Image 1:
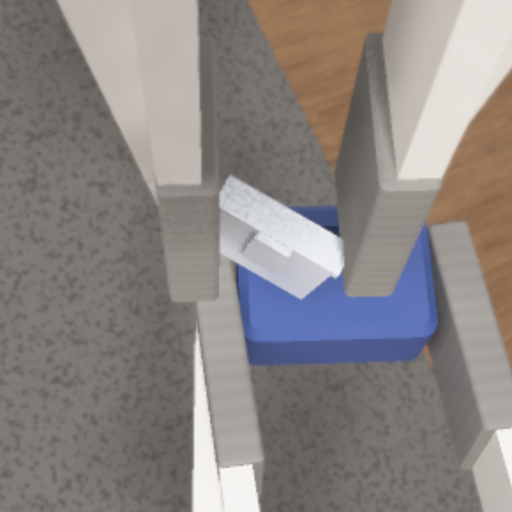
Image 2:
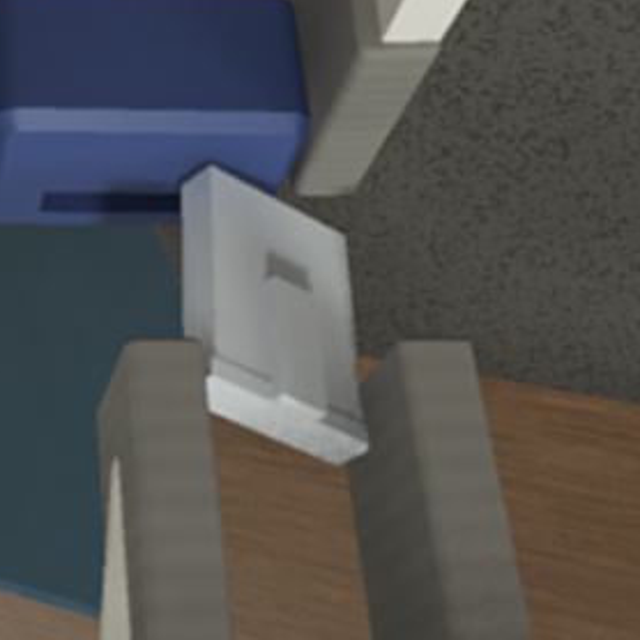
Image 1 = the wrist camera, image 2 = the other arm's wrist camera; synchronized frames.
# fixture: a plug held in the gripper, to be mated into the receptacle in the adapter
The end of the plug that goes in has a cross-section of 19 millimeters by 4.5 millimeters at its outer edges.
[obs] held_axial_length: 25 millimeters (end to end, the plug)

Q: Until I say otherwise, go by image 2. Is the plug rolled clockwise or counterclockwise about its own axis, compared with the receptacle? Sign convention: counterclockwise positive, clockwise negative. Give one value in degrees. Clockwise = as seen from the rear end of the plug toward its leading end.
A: -30.1
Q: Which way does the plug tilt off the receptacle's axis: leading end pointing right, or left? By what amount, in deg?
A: 4.0° right
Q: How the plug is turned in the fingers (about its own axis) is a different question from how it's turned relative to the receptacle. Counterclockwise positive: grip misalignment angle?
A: -30.7°
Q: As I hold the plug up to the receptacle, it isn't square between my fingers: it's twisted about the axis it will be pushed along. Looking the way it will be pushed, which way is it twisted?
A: Clockwise
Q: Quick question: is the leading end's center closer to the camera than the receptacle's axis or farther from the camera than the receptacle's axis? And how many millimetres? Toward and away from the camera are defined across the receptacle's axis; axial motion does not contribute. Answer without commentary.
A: 1.0 mm closer
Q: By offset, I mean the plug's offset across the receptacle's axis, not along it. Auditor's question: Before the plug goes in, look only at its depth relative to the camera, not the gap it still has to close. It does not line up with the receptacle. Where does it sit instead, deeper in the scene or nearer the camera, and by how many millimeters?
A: Nearer the camera, 1.0 mm
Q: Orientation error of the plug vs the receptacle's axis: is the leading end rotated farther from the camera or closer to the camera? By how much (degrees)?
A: 11.0° farther
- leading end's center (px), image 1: (257, 259)
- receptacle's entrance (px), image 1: (335, 239)
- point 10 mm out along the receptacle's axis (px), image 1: (341, 215)
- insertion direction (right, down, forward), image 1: [-0.02, 0.42, 0.91]
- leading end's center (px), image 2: (264, 209)
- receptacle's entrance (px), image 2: (129, 203)
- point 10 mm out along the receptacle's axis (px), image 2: (136, 288)
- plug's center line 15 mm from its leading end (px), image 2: (271, 331)
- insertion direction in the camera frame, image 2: [-0.04, -0.85, 0.52]
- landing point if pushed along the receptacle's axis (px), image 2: (261, 185)
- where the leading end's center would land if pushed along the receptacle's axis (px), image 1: (256, 265)
